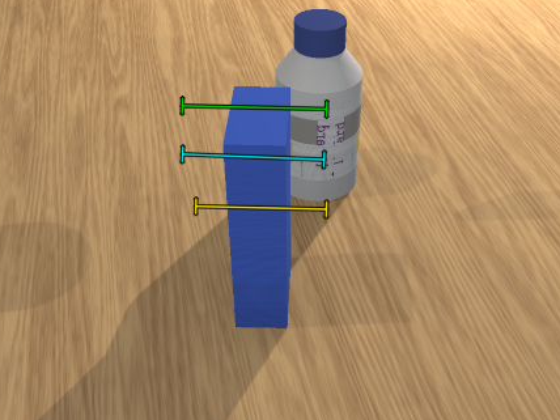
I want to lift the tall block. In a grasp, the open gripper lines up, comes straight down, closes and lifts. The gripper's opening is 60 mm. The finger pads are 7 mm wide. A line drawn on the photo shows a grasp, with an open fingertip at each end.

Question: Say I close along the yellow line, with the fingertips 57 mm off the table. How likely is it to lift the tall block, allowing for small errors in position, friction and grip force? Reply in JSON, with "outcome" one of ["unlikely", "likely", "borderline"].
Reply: {"outcome": "likely"}
